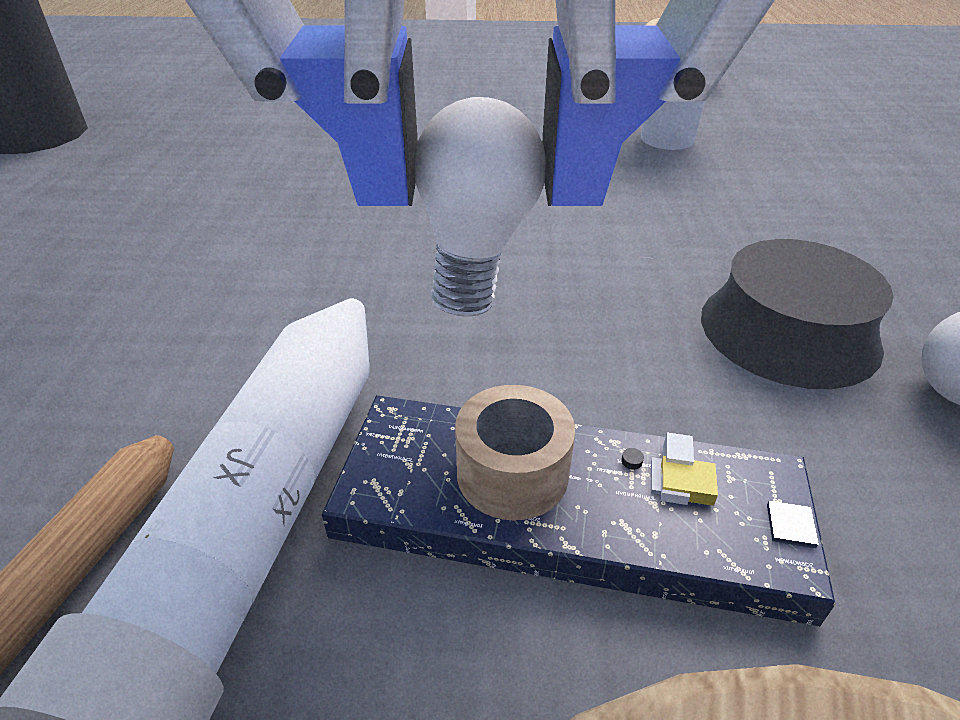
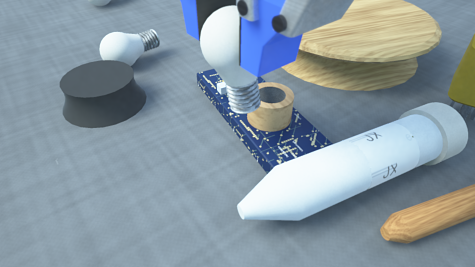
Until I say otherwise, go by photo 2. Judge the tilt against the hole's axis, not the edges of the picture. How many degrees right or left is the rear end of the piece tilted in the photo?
10° left.
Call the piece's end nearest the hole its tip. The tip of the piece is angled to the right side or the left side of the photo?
It is angled to the right side.
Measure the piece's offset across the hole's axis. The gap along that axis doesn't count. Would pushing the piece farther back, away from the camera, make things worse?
No
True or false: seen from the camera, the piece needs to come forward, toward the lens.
False
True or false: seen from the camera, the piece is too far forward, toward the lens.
True
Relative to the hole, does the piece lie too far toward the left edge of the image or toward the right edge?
It lies too far toward the left edge.
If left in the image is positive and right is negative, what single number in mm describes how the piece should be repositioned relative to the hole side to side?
-11.7 mm
